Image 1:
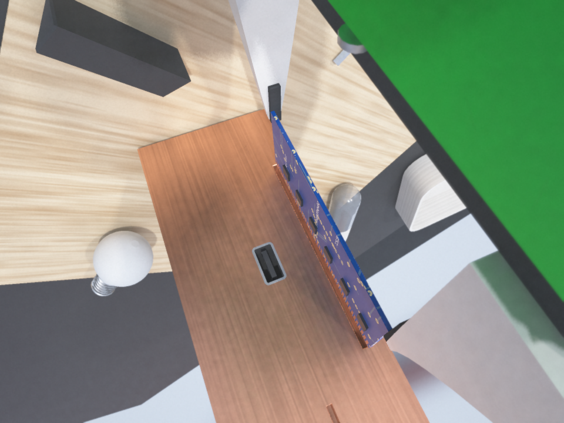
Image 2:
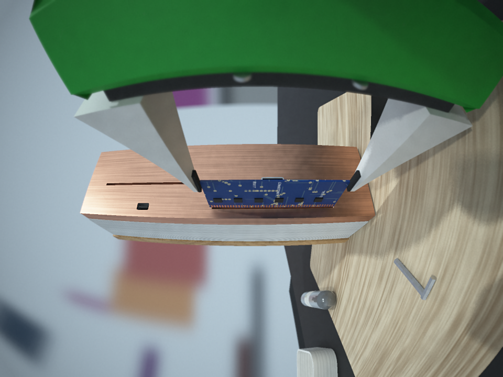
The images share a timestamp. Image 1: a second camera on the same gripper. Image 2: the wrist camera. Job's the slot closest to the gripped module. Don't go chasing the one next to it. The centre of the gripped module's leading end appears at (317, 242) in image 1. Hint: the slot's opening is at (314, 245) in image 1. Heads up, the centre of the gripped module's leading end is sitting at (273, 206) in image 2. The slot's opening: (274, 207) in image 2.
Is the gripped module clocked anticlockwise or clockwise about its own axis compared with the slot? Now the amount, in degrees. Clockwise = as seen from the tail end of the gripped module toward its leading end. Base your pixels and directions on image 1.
0°
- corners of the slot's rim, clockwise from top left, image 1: (274, 168), (278, 167), (365, 341), (360, 343)
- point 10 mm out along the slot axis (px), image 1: (315, 235)
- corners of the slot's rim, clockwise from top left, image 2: (214, 206), (330, 205), (331, 207), (214, 208)
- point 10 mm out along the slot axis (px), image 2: (275, 201)
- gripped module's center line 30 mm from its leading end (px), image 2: (276, 185)
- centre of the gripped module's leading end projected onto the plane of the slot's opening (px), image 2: (272, 208)
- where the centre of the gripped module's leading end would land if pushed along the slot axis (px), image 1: (317, 246)
